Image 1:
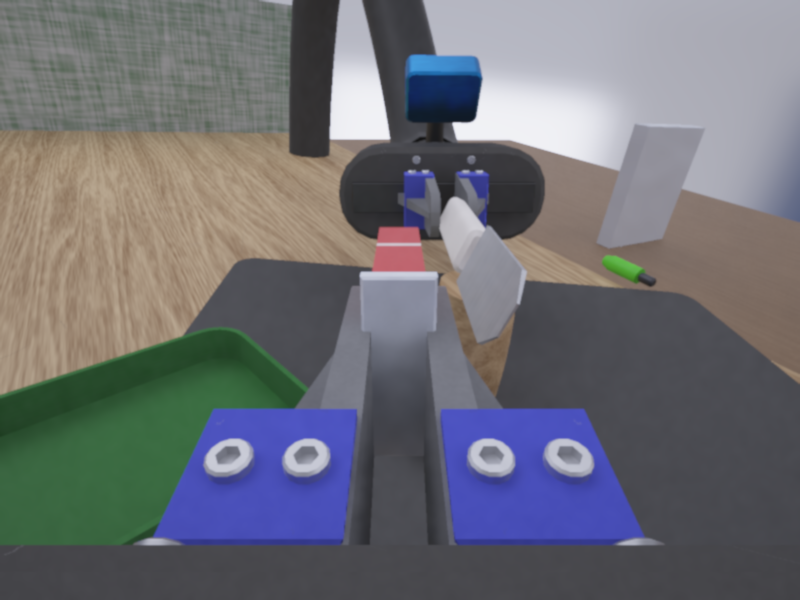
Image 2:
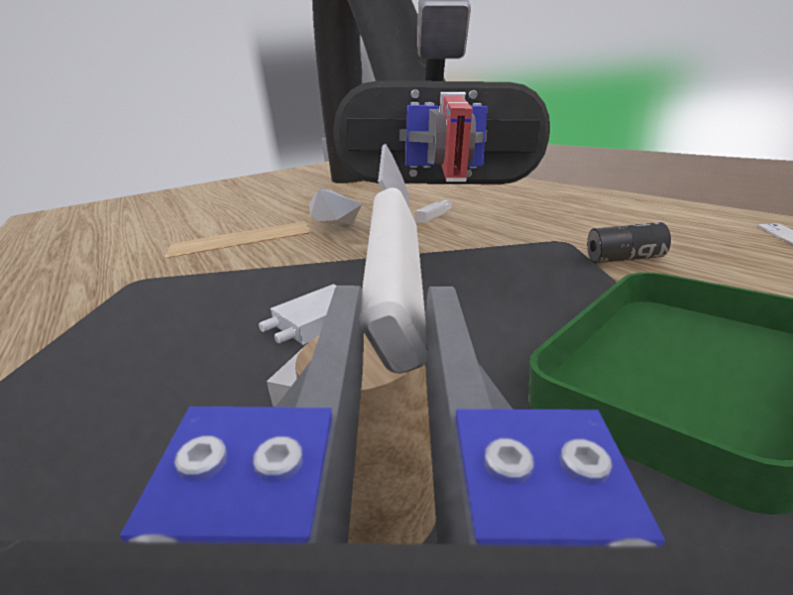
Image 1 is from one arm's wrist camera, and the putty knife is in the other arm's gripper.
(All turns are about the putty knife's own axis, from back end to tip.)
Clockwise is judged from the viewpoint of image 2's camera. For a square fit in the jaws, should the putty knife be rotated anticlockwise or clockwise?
Clockwise

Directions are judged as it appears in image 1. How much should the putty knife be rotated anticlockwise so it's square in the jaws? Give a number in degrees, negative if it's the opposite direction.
25
